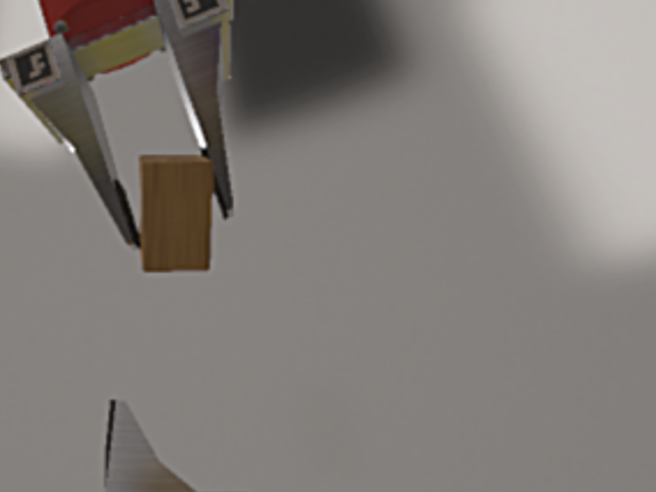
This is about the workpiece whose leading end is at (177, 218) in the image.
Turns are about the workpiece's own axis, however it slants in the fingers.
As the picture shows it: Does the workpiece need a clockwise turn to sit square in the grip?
No
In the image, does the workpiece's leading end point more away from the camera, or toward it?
Toward
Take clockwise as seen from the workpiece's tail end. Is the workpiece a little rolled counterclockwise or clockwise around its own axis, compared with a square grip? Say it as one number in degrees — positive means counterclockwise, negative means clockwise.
20.0
